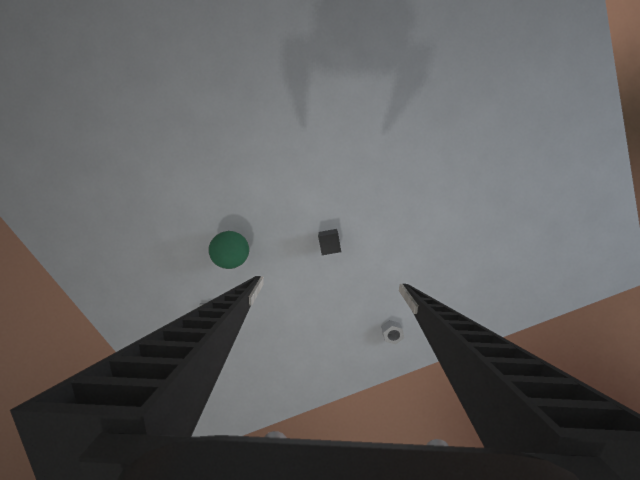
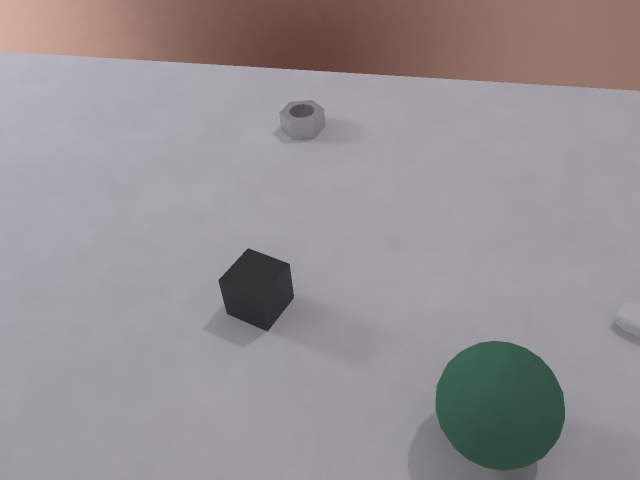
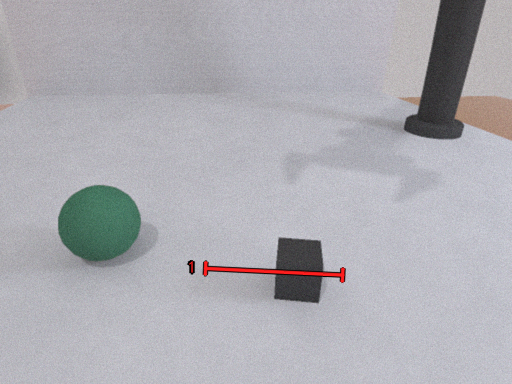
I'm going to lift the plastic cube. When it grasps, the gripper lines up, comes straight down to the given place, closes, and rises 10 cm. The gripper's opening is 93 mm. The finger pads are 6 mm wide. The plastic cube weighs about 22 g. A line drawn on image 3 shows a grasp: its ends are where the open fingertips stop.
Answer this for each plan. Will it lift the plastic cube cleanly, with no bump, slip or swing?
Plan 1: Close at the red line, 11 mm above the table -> Yes.
